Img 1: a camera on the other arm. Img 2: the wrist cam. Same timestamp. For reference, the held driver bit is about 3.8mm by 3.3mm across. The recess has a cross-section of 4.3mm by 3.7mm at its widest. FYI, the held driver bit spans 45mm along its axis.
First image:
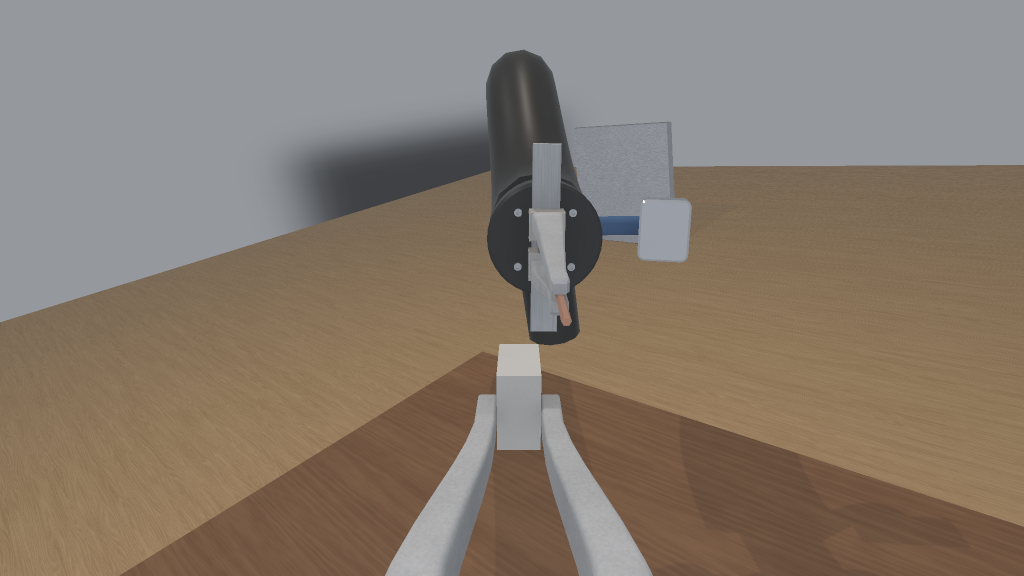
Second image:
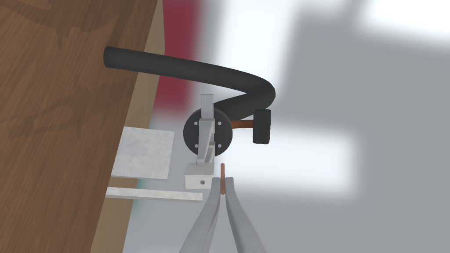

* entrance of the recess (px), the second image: (202,182)
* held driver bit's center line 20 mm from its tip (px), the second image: (222,175)
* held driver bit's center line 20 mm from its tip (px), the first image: (562,304)

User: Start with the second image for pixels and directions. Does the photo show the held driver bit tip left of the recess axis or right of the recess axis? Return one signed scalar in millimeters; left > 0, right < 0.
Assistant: -15.9
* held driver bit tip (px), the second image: (222,164)
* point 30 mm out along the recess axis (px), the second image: (199,202)
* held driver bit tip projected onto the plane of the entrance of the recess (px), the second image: (222,164)
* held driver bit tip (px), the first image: (566,321)
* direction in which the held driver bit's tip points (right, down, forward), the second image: [-0.03, -0.24, 0.97]
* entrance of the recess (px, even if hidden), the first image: (519,368)
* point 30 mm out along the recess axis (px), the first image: (519,337)

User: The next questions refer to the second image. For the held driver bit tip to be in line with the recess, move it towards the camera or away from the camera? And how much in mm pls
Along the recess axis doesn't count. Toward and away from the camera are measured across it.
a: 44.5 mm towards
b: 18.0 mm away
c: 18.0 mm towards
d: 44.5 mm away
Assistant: b

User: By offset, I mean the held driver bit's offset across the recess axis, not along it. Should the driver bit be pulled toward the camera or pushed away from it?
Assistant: pushed
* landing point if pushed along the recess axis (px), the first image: (566,321)

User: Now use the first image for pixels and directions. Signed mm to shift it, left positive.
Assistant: 18.4 mm

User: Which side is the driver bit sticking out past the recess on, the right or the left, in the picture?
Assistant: right

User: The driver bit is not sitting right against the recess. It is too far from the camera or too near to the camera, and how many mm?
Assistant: Too near to the camera, by 15.4 mm.

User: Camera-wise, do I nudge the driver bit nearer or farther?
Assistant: farther
